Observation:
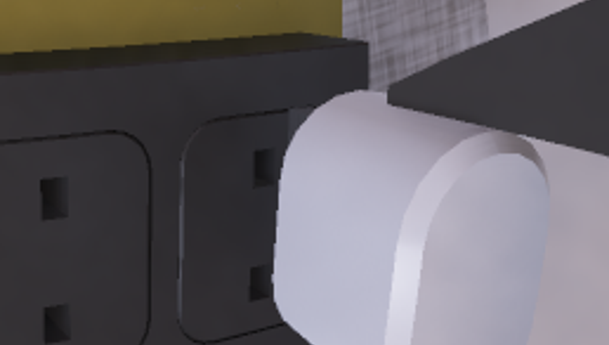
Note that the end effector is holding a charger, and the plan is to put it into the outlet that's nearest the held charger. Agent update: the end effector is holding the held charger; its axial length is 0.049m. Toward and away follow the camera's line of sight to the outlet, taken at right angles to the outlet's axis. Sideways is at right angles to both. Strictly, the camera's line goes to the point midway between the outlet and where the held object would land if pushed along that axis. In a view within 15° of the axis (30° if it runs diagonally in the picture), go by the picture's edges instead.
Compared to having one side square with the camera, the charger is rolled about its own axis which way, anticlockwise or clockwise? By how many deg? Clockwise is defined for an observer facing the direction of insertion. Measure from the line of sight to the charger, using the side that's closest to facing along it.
Anticlockwise, 31°
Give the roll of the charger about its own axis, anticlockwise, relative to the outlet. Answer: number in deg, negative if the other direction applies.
-1
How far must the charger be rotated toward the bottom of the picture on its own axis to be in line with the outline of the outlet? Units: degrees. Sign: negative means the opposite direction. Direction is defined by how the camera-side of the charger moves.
+1
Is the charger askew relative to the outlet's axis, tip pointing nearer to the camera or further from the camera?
Further
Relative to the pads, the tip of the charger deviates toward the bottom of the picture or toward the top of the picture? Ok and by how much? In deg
Up, 2°
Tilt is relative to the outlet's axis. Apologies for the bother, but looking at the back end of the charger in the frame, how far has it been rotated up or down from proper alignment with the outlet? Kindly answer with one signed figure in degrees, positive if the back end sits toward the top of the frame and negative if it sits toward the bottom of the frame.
-5°
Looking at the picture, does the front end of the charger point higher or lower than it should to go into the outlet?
higher
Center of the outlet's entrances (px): (262, 226)
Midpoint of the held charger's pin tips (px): (293, 187)
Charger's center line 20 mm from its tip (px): (357, 223)
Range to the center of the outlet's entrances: 15.8 cm
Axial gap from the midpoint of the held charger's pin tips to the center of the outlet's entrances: 7.4 mm
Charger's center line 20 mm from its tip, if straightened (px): (369, 217)
